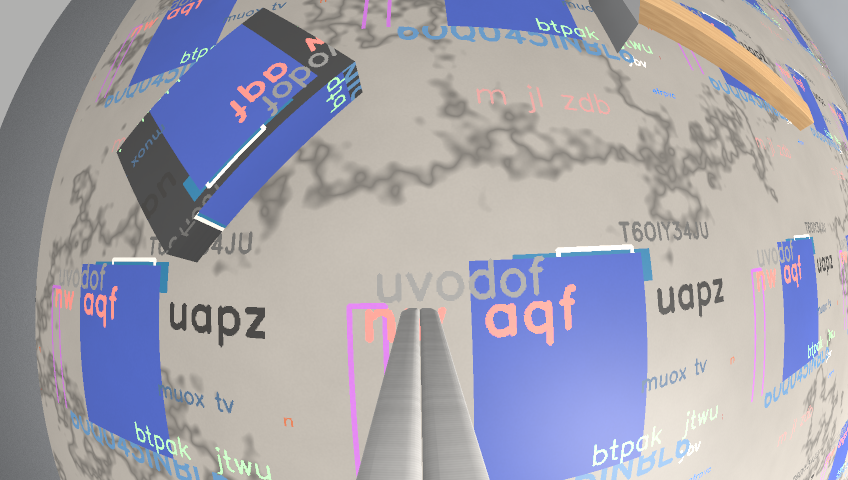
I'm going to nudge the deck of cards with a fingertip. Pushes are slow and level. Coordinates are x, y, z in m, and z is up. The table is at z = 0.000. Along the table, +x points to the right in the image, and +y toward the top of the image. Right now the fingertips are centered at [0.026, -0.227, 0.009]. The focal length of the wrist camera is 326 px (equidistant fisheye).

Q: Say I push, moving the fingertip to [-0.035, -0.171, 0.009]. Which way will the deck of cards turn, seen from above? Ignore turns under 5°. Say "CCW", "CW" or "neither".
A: neither
